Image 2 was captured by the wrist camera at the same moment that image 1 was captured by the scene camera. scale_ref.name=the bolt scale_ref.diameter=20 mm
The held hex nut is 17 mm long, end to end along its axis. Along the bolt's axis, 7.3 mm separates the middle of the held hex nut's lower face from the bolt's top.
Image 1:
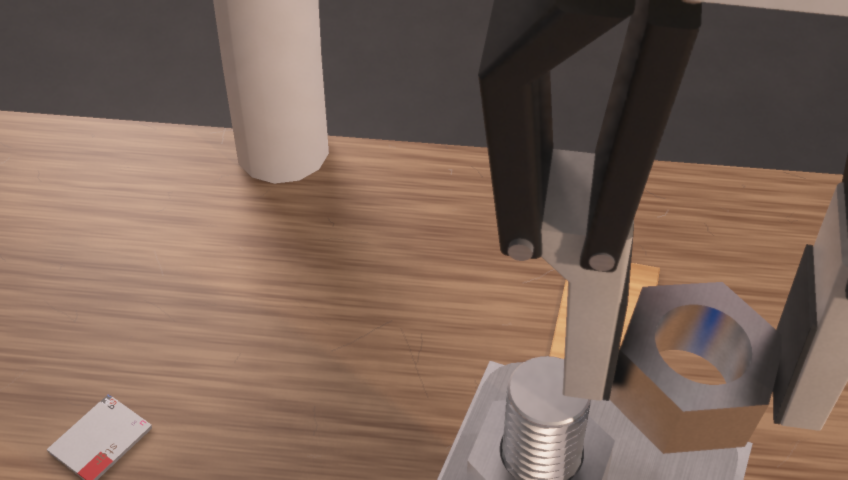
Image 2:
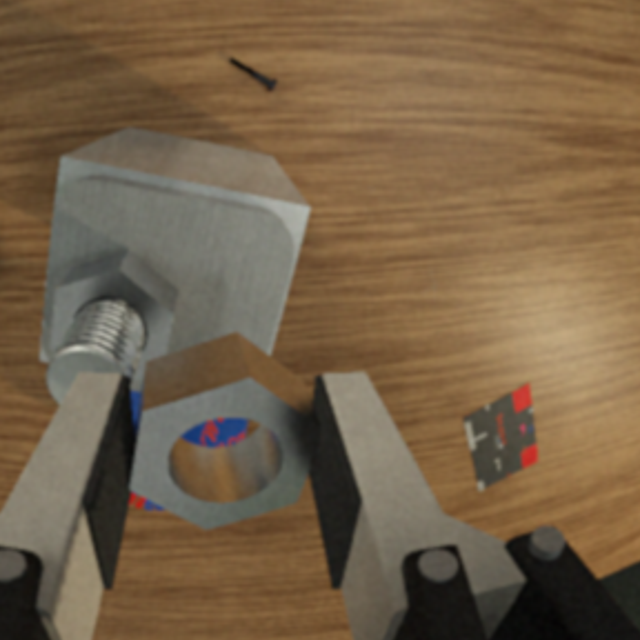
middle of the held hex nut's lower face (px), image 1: [682, 388]
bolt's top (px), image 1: [549, 388]
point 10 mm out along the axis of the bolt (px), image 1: [552, 363]
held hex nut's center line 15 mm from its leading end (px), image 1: [701, 349]
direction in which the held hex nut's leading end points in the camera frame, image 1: [-0.10, 0.64, 0.76]
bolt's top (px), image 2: [86, 385]
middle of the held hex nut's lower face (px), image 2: [217, 409]
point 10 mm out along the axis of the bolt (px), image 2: [75, 411]
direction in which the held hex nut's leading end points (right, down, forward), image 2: [-0.10, -0.27, 0.96]
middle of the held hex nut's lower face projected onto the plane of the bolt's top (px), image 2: [217, 389]
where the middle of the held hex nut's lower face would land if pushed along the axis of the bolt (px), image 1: [677, 406]
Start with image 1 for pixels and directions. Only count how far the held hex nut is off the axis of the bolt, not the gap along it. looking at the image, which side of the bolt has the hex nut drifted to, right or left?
right
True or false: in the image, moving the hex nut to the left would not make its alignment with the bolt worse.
True
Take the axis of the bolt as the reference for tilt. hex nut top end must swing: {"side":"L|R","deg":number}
{"side":"L","deg":5.8}
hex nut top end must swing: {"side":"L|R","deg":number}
{"side":"L","deg":5.8}
